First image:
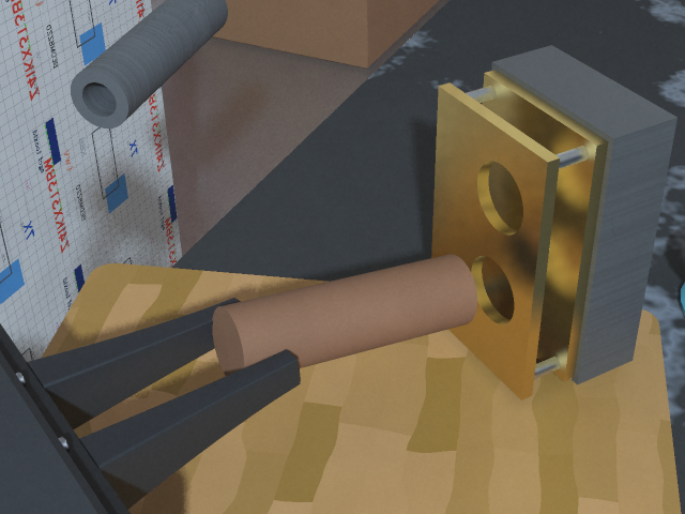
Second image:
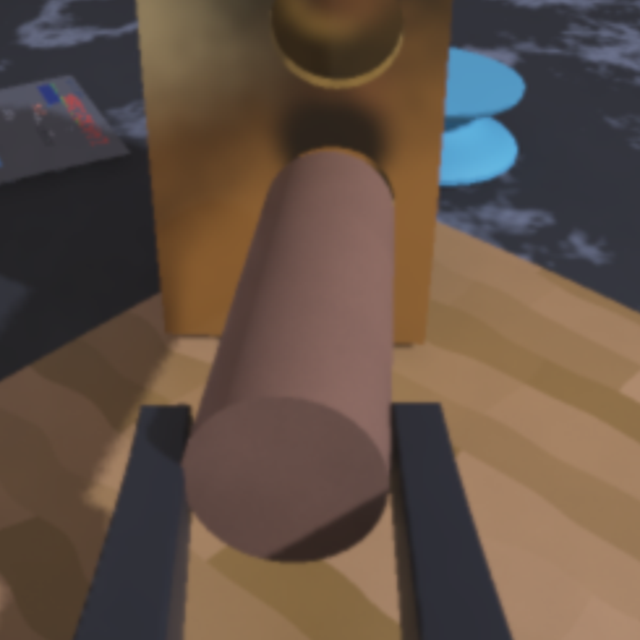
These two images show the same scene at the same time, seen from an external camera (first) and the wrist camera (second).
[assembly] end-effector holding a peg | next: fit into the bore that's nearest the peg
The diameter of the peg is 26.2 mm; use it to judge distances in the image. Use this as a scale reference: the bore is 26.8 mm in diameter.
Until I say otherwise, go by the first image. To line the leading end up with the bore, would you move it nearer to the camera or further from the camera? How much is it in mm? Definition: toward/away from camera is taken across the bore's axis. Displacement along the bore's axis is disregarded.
further, 4 mm
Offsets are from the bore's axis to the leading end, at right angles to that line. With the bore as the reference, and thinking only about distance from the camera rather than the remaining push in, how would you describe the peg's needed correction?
Further from the camera
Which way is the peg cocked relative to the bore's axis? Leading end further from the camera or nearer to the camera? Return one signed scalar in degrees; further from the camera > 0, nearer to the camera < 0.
4
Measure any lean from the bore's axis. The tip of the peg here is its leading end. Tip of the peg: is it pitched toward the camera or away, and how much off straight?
Away, 4°
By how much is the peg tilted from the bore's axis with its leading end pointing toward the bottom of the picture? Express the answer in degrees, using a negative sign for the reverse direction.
6
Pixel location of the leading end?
(456, 289)
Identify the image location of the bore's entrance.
(492, 290)
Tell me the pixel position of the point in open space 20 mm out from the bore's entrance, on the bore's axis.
(447, 307)
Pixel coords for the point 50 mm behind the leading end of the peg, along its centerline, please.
(335, 319)
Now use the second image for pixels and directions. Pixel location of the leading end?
(329, 212)
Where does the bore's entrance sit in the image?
(333, 202)
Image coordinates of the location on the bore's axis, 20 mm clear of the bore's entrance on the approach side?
(330, 249)
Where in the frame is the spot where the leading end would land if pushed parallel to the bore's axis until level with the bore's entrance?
(331, 176)
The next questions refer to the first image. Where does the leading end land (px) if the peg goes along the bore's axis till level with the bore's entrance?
(492, 275)
